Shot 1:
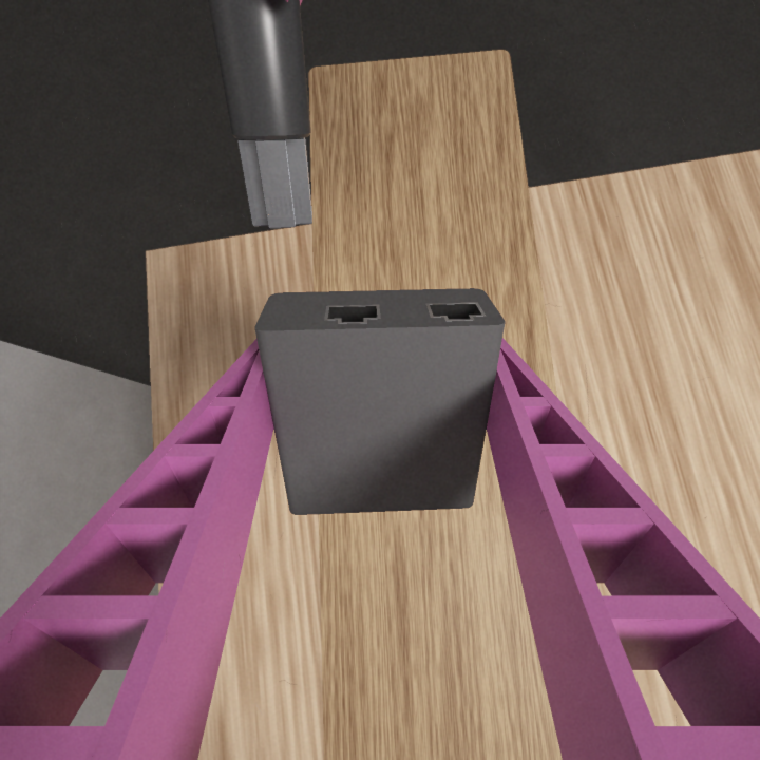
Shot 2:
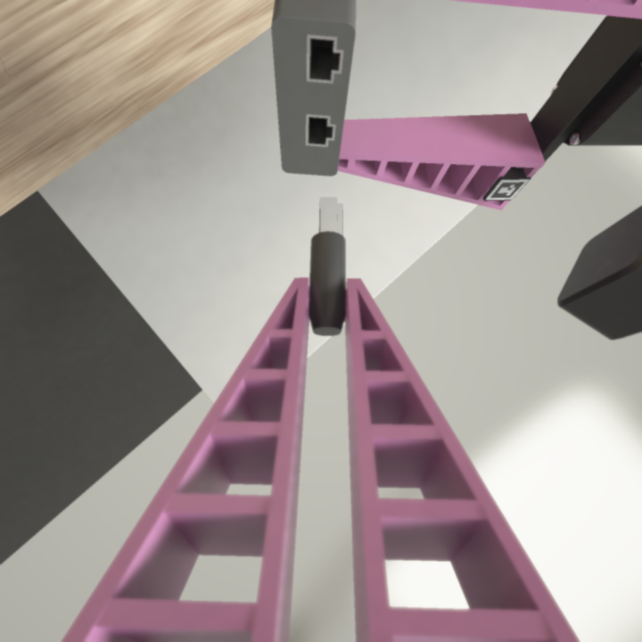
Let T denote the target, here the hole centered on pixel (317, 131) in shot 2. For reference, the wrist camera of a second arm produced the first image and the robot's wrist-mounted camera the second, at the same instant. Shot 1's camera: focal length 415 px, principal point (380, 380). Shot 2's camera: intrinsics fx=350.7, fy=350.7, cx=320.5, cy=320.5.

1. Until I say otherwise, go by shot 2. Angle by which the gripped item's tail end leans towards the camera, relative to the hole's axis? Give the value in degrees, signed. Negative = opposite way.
0

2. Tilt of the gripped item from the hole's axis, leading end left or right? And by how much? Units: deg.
1 degree left

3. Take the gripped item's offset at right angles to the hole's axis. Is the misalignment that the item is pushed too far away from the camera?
Yes

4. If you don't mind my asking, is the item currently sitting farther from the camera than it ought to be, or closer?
farther

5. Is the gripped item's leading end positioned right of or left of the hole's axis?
Right

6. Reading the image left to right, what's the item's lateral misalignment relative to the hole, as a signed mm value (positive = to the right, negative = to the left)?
+6 mm

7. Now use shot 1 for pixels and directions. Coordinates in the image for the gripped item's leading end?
(283, 221)

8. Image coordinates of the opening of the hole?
(352, 312)

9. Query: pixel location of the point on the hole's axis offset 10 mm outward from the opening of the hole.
(351, 272)

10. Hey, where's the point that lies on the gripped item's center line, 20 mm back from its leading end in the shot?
(268, 104)

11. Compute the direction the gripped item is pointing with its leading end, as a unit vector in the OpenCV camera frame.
[0.01, 0.82, 0.57]

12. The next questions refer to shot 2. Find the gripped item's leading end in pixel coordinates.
(328, 207)

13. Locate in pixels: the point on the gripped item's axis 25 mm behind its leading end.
(327, 265)

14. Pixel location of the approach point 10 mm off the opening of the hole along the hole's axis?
(316, 152)

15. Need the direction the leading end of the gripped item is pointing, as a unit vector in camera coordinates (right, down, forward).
[0.02, -0.95, 0.32]

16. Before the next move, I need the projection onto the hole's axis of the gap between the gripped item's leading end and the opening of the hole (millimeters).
23

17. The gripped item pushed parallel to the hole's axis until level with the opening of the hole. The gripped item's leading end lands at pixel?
(330, 159)

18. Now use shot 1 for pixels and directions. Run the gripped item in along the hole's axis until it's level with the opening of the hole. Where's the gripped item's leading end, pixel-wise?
(297, 324)
